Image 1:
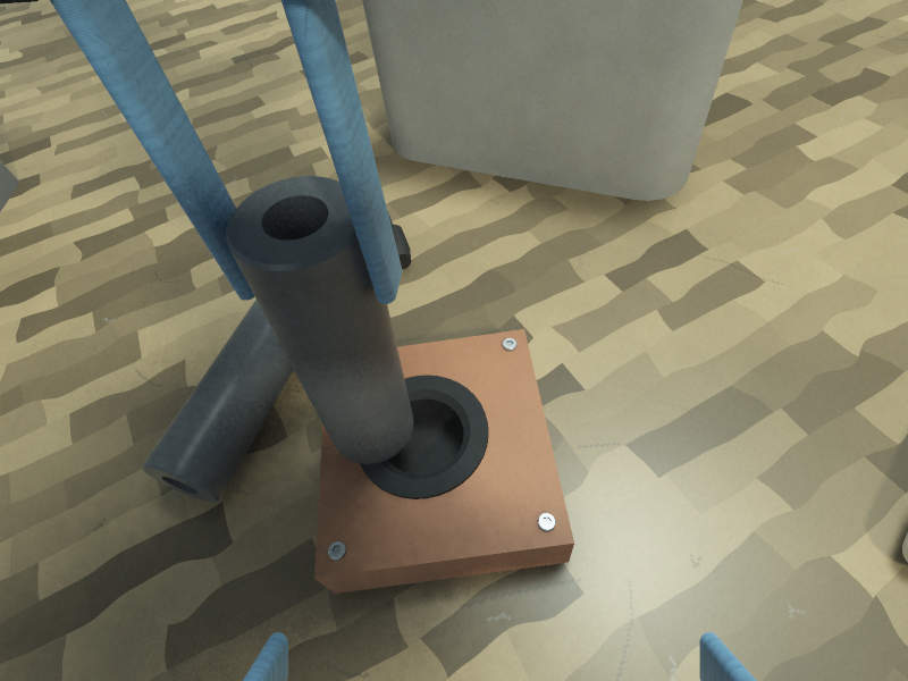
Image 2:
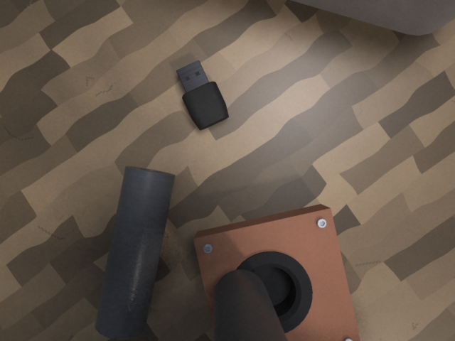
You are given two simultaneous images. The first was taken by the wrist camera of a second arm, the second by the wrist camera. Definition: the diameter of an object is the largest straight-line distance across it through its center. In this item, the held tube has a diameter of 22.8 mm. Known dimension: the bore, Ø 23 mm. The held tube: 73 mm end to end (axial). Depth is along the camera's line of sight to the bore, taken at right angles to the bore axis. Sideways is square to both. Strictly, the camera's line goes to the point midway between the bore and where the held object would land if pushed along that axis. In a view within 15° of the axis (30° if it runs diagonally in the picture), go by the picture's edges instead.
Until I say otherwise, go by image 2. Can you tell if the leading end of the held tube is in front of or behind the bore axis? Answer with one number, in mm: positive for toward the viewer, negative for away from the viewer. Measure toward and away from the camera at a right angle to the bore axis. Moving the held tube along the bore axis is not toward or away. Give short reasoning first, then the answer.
Image 2: tip at (240, 295), bore at (270, 294)
Image 1: tip at (372, 424), bore at (421, 431)
Let g be the gap along the axis, d the offset away from image 2's camera, and s the offset to the right in image 2
s ≈ -13.2 mm
In image 2 it looks -2.9 mm out along the axis: 0.36 g + 0.93 d + 0.1 s = -2.9
In image 1 it looks 6.0 mm out along the axis: 0.47 g - 0.85 d - 0.21 s = 6.0
Solving: g = 2.2 mm, d = -2.6 mm
Answer: 2.6

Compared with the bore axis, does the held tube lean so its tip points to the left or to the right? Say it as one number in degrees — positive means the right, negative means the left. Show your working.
Tip at (240, 295)
30 mm back along its center line: (246, 328)
If it were straight, that would be at (242, 327)
The difference has a component of 4.2 px to the right
At about 2.89 px/mm, that's 4.2 / 2.89 = 1.5 mm
Its back end leans asin(1.5 / 30) = 3° that way, so its tip points to the left
Answer: -3

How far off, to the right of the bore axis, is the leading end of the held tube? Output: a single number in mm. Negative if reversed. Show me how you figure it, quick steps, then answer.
Tip at (240, 295), bore at (270, 294)
Gap along the axis ≈ 2.2 mm
Pushed straight in, it lands at (240, 293)
Its miss has a component of 30.0 px to the left
Scale that way ≈ 2.28 px/mm
Offset = 30.0 / 2.28 = 13.2 mm
Answer: -13.2
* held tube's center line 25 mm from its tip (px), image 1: (354, 376)
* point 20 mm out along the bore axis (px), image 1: (409, 394)
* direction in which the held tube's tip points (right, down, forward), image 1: [0.05, 0.59, 0.81]
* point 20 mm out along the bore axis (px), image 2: (276, 313)
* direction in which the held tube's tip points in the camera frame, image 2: [-0.05, 0.00, 1.00]
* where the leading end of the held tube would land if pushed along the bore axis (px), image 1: (373, 428)

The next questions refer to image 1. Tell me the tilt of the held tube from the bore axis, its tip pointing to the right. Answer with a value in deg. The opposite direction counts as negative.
-2
